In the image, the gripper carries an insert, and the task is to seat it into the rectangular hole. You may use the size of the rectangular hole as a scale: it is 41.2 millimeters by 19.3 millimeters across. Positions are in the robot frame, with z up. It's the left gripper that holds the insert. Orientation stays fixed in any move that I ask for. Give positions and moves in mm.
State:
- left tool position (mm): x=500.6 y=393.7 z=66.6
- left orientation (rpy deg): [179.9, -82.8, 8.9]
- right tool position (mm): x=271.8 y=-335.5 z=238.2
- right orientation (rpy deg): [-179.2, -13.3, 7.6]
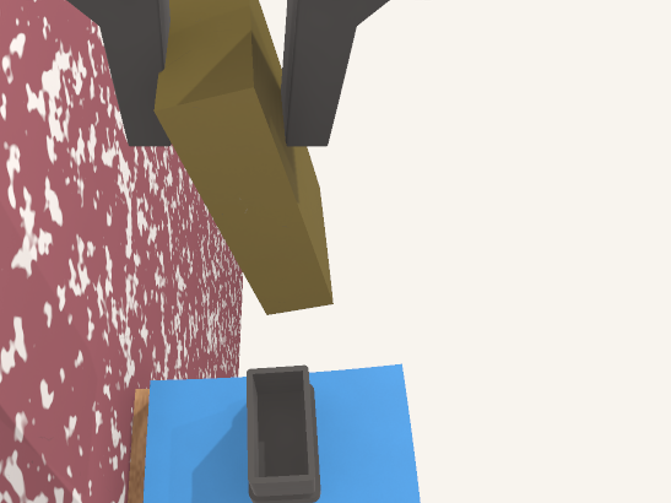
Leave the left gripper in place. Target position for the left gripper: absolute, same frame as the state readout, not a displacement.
x=500.6 y=393.7 z=66.6
